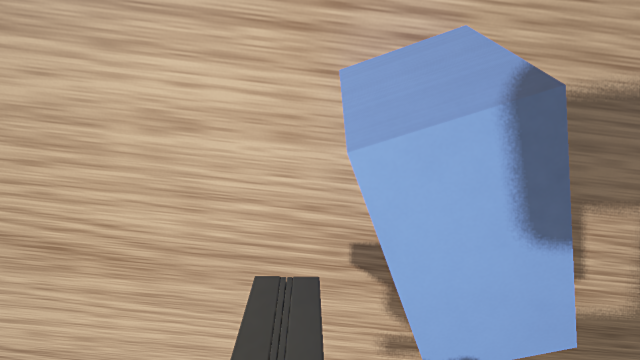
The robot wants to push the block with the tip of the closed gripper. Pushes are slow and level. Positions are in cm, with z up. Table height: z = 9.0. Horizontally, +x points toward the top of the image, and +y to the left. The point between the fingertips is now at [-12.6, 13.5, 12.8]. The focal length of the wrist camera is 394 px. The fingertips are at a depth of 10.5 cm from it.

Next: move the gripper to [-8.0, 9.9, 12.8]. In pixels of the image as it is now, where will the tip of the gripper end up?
[453, 133]

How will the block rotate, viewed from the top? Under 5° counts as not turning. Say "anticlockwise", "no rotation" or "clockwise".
clockwise
